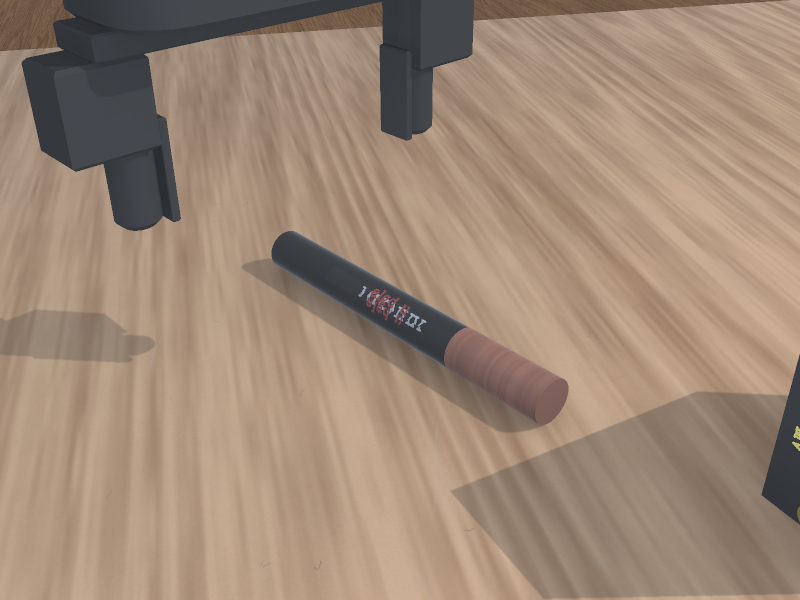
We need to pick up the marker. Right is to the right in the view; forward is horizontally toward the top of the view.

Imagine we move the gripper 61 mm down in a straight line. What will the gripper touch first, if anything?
Nothing
